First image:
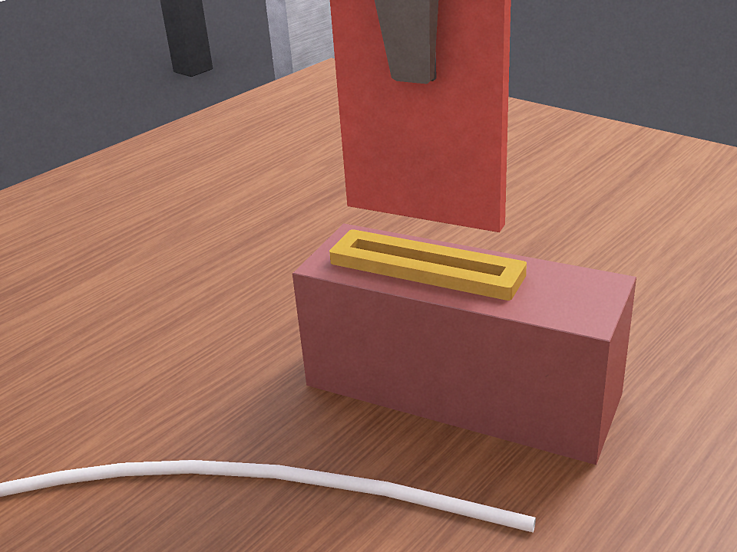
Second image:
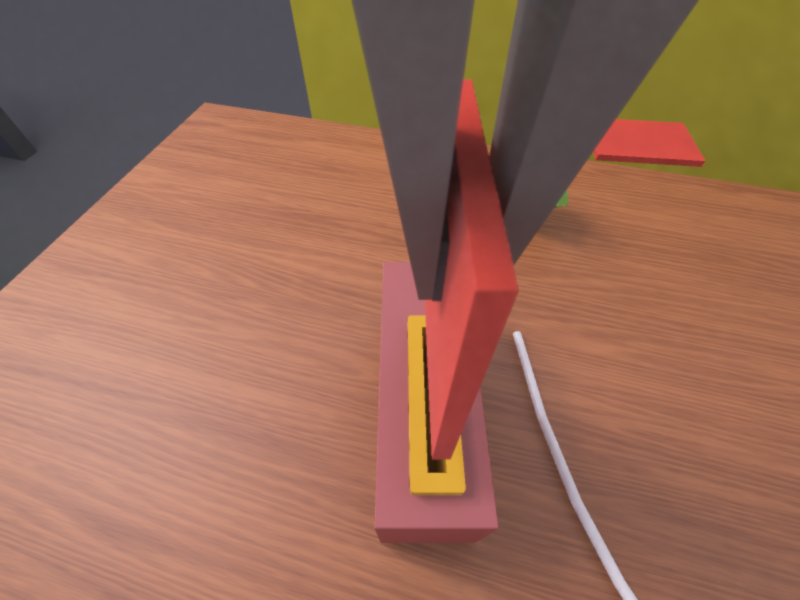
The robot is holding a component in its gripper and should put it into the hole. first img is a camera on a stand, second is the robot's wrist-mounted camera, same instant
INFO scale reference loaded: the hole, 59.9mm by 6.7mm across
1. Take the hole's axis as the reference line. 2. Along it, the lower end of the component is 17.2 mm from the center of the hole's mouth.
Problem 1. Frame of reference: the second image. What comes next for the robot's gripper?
It's lined up and straight, so push it straight in.
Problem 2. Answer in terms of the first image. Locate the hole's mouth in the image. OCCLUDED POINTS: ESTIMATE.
(425, 256)
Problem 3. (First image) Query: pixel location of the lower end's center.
(423, 215)
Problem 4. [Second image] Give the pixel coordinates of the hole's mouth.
(432, 391)
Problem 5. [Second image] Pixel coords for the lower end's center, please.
(436, 373)
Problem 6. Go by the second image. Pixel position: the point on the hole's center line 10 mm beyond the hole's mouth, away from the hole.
(434, 381)
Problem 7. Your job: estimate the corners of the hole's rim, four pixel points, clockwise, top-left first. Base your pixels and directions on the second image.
(421, 327), (437, 327), (446, 473), (427, 473)
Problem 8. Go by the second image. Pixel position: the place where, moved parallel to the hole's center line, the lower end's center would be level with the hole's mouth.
(432, 392)
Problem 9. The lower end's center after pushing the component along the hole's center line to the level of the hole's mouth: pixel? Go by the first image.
(425, 256)
